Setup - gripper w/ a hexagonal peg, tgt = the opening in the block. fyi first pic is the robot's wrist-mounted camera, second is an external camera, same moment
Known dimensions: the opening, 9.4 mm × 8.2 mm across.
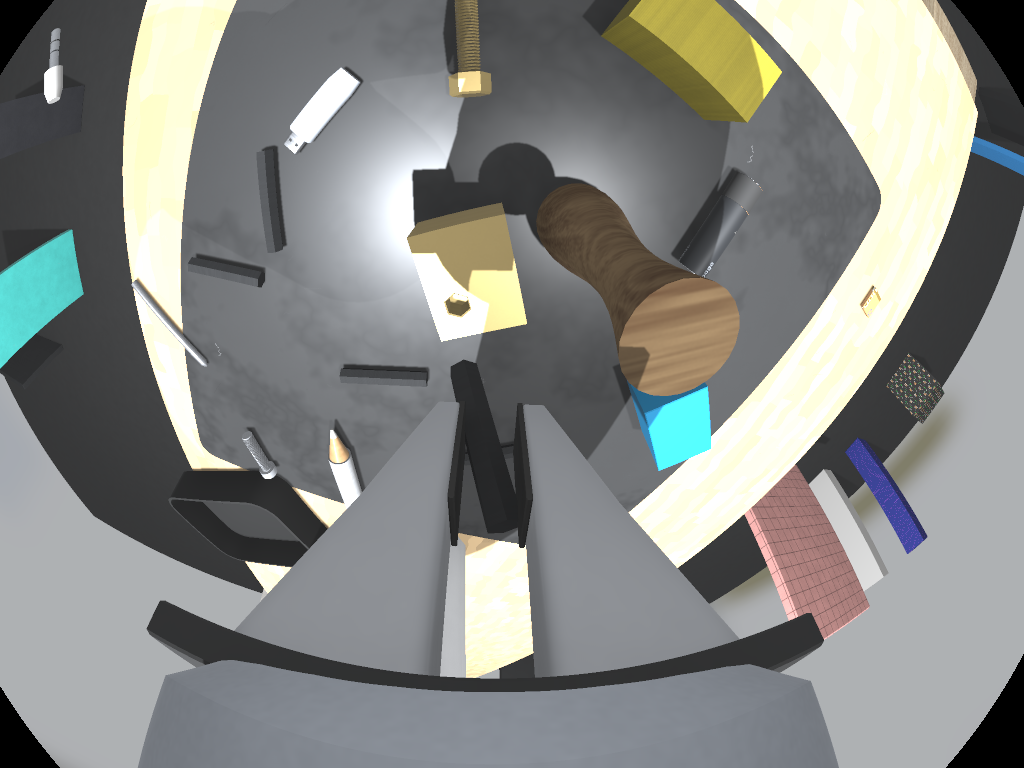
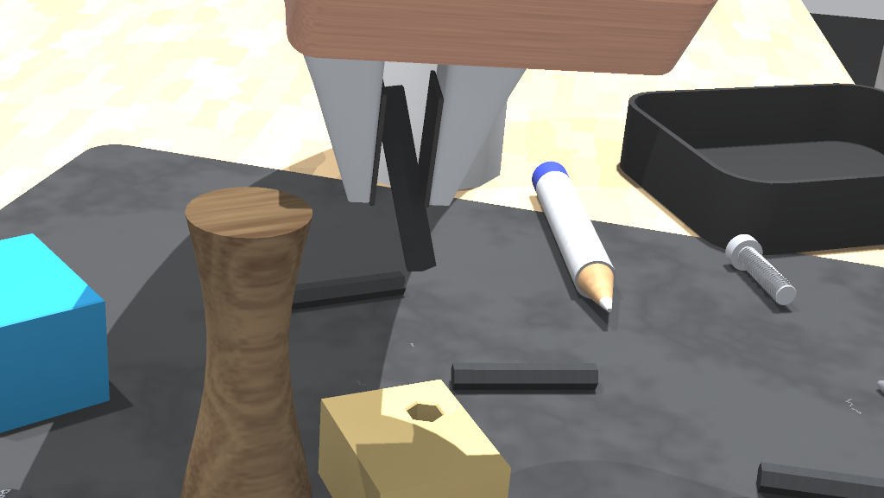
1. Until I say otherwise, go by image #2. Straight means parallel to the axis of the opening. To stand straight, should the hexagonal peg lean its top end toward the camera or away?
toward
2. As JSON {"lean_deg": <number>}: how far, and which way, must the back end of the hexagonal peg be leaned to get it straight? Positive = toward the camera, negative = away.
{"lean_deg": 8.0}
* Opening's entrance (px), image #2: (424, 411)
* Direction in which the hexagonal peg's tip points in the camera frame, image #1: [-0.25, -0.73, 0.64]
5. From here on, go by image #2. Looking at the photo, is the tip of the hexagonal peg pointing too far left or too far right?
It's pointing too far right.
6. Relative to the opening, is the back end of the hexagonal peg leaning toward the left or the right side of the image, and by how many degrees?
Toward the left side, 14.0 degrees
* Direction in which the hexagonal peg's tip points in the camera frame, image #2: [0.17, 0.94, 0.29]
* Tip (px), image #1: (463, 370)
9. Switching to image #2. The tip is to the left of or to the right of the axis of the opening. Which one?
Left
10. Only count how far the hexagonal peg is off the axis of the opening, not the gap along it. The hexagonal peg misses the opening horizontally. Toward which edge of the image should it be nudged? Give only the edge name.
right
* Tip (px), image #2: (421, 266)
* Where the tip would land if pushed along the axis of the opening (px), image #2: (410, 415)
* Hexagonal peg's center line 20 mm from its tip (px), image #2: (406, 187)
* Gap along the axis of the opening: 42.3 mm
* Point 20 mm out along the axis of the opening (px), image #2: (430, 343)
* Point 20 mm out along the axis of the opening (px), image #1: (454, 333)
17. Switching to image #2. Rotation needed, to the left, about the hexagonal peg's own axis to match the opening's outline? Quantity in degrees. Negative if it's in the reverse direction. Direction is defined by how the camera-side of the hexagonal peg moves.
-14.8
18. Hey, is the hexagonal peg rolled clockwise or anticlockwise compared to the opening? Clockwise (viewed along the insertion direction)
Clockwise
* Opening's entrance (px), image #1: (457, 305)
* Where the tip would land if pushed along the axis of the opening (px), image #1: (468, 301)
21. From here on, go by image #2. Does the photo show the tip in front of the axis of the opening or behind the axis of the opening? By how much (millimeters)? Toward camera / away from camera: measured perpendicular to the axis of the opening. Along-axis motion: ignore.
2.3 mm in front
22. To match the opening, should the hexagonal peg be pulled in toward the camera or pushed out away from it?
Pushed out
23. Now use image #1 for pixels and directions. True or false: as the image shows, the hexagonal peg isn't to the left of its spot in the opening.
True
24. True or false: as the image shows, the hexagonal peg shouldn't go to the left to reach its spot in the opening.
False
